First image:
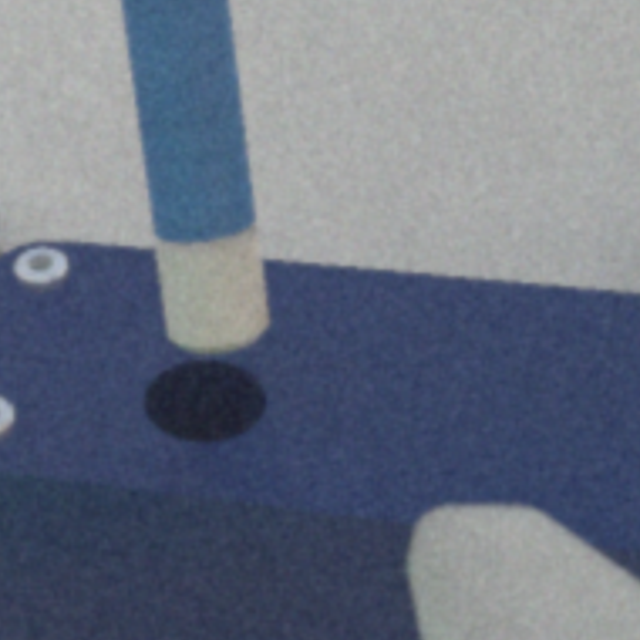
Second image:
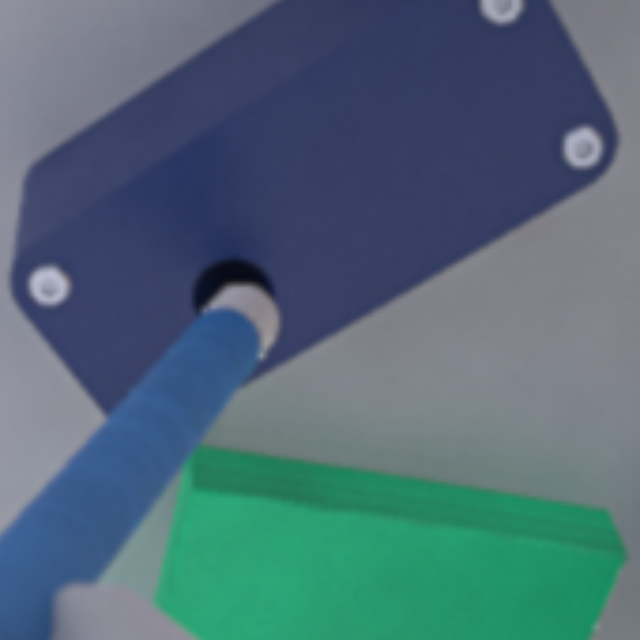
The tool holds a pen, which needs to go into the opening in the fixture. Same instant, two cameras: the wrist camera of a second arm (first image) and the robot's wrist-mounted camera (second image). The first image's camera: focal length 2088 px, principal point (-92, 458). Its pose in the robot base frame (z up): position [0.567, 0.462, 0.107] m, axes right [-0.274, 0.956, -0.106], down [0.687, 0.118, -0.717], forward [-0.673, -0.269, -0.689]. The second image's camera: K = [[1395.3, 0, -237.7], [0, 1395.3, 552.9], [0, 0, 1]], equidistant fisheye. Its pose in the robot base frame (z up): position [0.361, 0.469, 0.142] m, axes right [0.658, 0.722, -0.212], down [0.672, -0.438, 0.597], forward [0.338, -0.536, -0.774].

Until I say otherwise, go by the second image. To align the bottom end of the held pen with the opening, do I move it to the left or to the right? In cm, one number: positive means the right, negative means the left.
-0.1
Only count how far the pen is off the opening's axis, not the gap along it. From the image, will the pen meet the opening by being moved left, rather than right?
Yes
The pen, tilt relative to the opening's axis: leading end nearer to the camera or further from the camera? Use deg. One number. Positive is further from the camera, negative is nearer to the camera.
12.7
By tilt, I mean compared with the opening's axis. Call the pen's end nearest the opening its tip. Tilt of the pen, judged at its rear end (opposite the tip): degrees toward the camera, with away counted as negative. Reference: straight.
12.7°
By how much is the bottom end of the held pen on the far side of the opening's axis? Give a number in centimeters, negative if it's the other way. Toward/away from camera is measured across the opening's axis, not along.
-0.1
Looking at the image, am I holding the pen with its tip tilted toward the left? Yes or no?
No
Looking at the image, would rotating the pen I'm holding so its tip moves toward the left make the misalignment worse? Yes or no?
No
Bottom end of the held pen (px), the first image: (219, 338)
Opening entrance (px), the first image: (204, 400)
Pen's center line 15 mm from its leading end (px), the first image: (197, 169)
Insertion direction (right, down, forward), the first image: [0.11, 0.72, 0.69]
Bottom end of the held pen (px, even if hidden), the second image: (246, 317)
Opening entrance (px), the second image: (233, 296)
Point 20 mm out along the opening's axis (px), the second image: (246, 375)
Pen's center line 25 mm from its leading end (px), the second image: (191, 385)
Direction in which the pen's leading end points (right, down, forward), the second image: [0.52, -0.43, 0.73]
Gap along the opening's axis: 0.7 cm
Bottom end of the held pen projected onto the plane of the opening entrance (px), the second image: (241, 290)
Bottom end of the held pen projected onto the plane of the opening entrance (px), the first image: (219, 400)
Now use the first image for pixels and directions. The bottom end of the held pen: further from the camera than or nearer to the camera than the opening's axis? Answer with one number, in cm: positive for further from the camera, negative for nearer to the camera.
0.0
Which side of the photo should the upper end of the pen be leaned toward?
The right.
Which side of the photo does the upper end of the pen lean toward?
The left.
